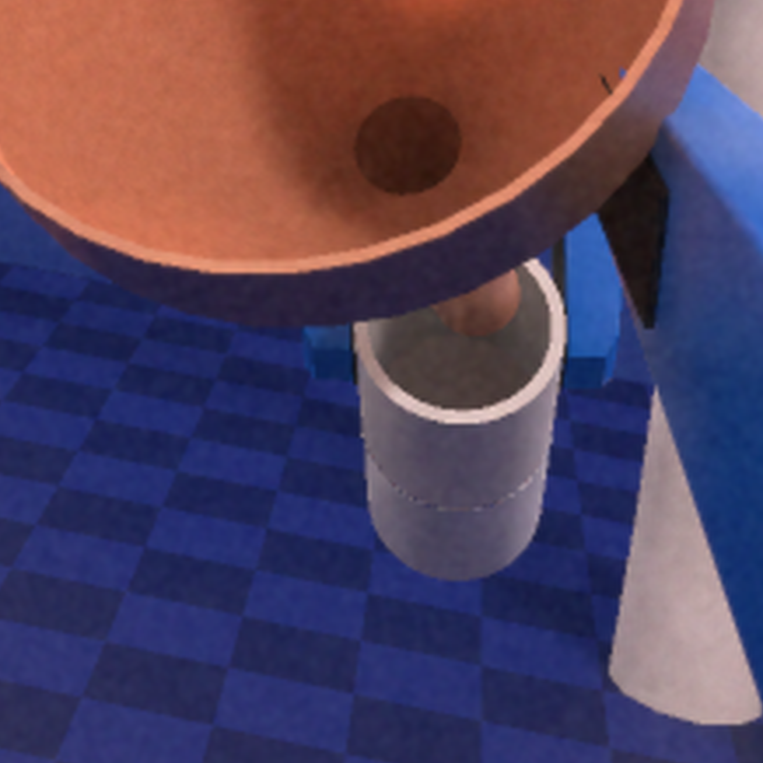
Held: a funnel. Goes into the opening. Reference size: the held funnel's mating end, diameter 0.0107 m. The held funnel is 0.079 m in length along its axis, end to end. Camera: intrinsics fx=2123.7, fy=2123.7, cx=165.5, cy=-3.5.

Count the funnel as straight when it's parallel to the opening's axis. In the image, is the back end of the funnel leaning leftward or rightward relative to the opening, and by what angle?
Leftward, 10°
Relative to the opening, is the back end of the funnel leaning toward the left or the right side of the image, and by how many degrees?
Toward the left side, 10 degrees
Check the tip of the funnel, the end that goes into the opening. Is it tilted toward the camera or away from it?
Away from it
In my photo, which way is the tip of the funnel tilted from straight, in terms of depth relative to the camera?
Away from the camera
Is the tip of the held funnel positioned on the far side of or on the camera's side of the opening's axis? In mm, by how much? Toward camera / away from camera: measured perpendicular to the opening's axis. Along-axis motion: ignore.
2.5 mm to the far side
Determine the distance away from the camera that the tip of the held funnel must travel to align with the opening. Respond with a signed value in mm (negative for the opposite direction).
-2.5
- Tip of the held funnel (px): [476, 294]
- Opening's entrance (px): [459, 323]
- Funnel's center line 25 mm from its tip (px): [431, 197]
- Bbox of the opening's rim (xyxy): [367, 239, 551, 410]
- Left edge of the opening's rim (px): [367, 317]
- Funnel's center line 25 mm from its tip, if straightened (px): [481, 183]
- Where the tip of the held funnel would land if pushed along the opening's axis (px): [476, 300]
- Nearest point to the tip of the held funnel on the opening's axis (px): [459, 317]
